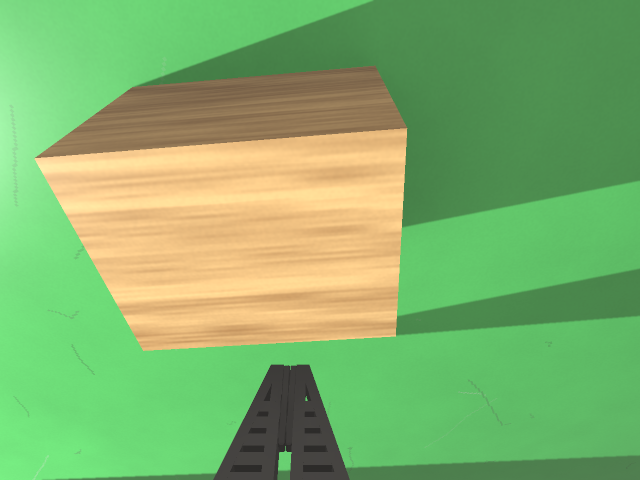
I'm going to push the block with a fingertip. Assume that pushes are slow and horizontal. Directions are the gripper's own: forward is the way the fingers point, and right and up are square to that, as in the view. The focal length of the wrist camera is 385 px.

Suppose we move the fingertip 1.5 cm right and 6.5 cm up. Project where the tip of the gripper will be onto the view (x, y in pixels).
(344, 204)

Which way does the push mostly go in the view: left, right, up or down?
up

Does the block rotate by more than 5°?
Yes

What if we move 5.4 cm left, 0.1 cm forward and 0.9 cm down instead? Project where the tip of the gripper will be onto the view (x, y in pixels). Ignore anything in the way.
(138, 381)

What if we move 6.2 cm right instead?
(474, 369)

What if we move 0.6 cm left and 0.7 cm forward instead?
(275, 350)

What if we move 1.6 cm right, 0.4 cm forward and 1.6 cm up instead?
(338, 329)
